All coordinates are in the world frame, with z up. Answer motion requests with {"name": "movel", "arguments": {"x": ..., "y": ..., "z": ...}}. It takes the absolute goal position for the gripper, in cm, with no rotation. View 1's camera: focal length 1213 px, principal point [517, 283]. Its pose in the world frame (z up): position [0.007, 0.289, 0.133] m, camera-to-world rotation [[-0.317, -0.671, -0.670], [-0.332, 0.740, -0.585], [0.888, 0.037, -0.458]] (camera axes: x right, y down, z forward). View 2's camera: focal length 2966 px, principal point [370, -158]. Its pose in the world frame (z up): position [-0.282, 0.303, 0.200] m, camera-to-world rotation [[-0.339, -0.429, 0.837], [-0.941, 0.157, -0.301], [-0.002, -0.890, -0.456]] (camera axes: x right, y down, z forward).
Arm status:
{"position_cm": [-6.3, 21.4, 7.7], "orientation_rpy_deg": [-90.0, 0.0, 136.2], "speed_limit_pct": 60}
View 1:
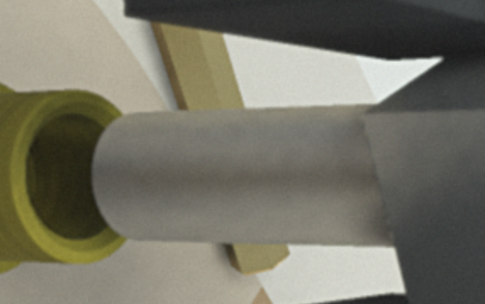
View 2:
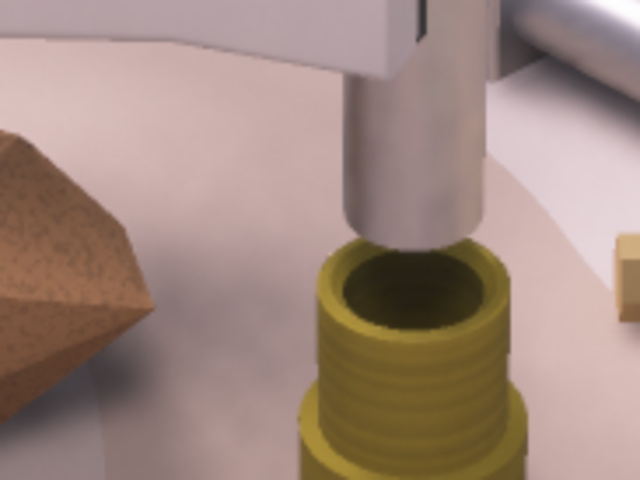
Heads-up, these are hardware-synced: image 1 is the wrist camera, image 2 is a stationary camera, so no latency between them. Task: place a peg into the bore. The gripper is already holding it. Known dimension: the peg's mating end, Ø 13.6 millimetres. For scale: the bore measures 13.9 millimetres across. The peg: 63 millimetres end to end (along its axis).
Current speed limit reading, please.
60%
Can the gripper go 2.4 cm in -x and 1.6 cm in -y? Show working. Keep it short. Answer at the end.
Now at [-6.3, 21.4, 7.7]
Move by [-2.4, -1.6, 0.0]
x: -6.3 - 2.4 = -8.7
y: 21.4 - 1.6 = 19.8
z: 7.7 + 0.0 = 7.7
Final answer: {"name": "movel", "arguments": {"x": -8.7, "y": 19.8, "z": 7.7}}
